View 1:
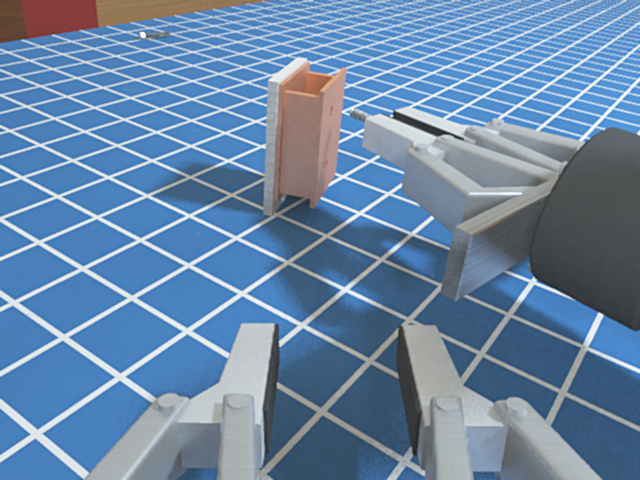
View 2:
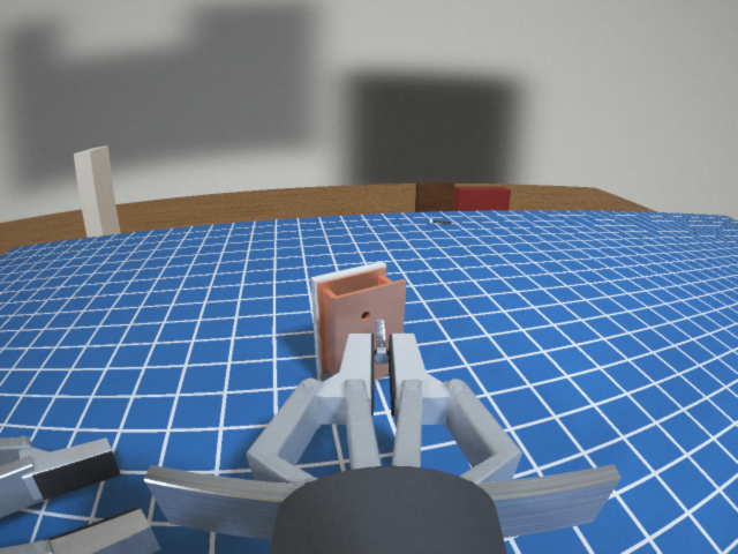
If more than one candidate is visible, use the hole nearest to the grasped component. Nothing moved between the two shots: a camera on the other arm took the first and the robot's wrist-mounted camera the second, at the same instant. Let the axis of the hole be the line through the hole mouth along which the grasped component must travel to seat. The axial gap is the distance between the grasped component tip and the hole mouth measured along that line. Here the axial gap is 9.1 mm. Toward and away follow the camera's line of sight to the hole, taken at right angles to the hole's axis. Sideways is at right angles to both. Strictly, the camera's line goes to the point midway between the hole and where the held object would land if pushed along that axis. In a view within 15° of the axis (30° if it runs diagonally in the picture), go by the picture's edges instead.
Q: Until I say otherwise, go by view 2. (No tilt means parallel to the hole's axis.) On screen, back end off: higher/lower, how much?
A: Lower, 22°

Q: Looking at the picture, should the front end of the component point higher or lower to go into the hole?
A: lower

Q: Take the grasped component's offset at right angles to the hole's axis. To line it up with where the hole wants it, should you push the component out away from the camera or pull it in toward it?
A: Pull in

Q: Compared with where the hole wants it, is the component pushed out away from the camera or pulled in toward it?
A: Pushed out

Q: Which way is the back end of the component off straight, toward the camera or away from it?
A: Toward the camera, by 23°.

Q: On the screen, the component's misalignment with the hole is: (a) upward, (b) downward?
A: (a) upward

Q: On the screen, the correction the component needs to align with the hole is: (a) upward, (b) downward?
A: (b) downward
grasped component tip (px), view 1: (352, 112)
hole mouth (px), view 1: (331, 111)
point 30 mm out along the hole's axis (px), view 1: (398, 122)
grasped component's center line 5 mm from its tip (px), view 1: (360, 116)
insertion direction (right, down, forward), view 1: [-0.96, -0.21, 0.19]
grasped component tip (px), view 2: (380, 322)
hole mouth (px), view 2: (365, 315)
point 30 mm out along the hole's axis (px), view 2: (402, 346)
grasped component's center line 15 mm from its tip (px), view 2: (380, 340)
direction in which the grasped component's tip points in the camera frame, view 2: [0.01, -0.40, 0.91]
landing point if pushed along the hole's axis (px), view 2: (370, 314)
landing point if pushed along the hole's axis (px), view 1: (332, 109)

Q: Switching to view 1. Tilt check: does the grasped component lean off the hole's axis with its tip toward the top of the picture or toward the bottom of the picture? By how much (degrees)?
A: 10 degrees up
